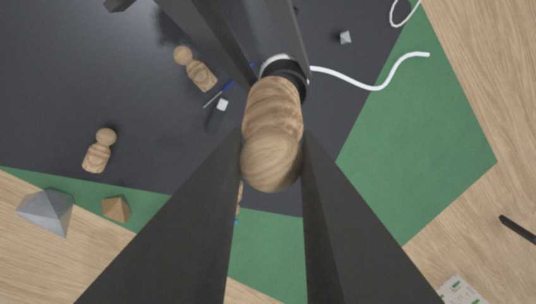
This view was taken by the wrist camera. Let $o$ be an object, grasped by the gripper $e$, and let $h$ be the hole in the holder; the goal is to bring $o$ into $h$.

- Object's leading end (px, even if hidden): (273, 100)
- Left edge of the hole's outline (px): (261, 93)
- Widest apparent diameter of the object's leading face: 50 px
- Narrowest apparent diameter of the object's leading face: 46 px
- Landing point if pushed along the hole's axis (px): (274, 80)
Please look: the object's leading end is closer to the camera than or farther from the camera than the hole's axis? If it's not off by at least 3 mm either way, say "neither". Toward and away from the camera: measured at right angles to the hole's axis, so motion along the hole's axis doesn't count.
Closer
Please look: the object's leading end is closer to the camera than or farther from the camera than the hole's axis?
Closer
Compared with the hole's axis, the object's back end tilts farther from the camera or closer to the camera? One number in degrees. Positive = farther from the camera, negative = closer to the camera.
-3
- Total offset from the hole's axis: 11 mm
